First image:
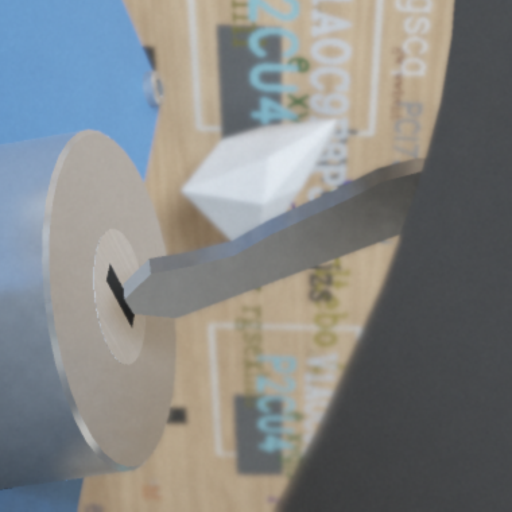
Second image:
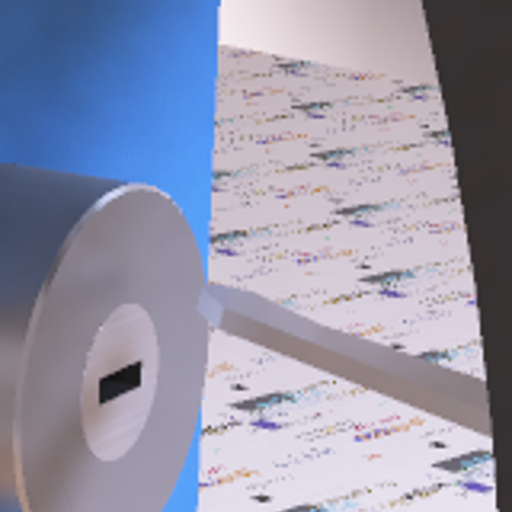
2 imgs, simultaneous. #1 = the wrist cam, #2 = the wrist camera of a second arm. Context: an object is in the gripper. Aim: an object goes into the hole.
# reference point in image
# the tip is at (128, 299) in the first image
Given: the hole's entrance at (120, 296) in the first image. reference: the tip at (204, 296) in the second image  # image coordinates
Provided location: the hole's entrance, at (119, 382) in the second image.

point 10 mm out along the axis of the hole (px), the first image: (225, 279)
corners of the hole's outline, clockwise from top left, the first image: (109, 262), (135, 311), (131, 329), (105, 280)
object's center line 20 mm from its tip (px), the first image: (351, 215)
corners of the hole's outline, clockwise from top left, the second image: (98, 378), (141, 359), (140, 386), (97, 405)
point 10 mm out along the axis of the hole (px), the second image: (233, 403)
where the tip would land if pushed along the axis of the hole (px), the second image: (160, 288)
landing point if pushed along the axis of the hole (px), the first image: (83, 305)
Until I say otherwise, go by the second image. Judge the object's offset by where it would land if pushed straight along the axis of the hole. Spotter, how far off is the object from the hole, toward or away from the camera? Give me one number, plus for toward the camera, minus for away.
-4 mm
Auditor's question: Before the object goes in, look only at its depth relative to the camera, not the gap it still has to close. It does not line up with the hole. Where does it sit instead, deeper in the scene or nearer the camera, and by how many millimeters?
Deeper in the scene, 4 mm
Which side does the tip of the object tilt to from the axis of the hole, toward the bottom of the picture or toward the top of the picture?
up
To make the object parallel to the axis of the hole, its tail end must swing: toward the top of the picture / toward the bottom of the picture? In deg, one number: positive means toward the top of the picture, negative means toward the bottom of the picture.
11.2
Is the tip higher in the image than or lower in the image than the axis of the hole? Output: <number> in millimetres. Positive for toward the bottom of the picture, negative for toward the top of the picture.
-8
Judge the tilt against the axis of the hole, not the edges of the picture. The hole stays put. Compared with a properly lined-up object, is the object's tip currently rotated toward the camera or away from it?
The tip is rotated 7.2° toward the camera.
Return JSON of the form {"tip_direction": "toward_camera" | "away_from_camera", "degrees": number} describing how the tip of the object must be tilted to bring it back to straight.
{"tip_direction": "away_from_camera", "degrees": 7.2}
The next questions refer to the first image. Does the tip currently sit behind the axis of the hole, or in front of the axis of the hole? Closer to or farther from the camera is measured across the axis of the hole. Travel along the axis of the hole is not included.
in front
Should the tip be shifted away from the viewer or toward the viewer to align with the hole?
away
